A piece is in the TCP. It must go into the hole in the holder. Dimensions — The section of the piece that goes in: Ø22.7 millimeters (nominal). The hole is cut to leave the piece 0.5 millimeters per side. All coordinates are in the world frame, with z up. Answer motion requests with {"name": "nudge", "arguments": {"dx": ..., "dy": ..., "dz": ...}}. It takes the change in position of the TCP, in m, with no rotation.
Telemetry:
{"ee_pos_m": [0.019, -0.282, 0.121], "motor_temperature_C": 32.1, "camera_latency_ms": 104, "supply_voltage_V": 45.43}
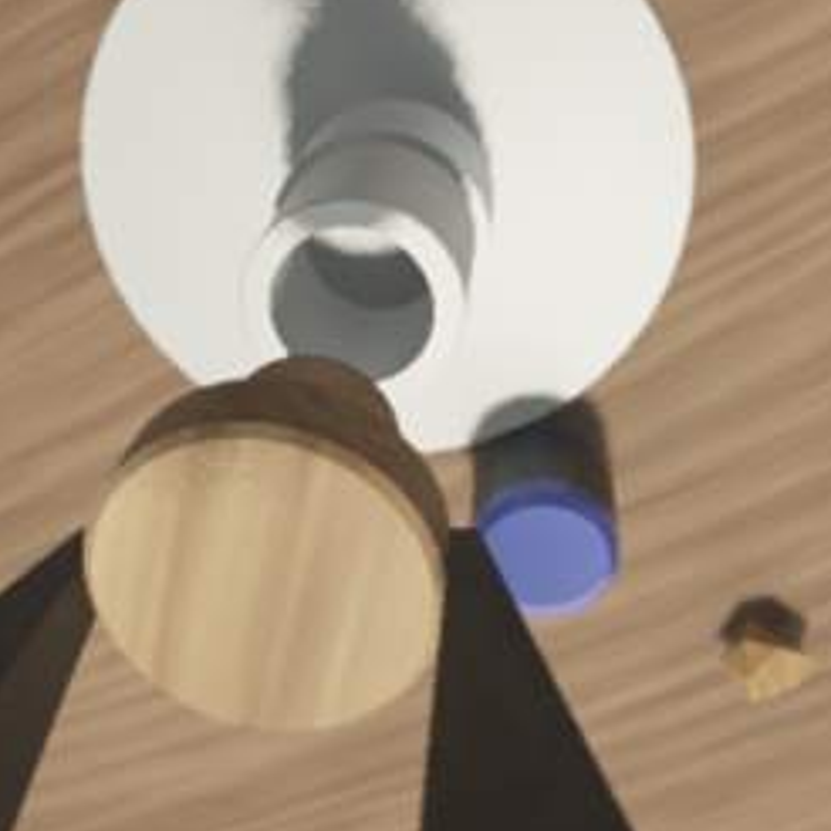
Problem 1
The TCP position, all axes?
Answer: [0.019, -0.282, 0.121]
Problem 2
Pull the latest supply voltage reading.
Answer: 45.43 V
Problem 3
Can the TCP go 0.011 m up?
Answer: {"name": "nudge", "arguments": {"dx": 0.000, "dy": 0.000, "dz": 0.011}}
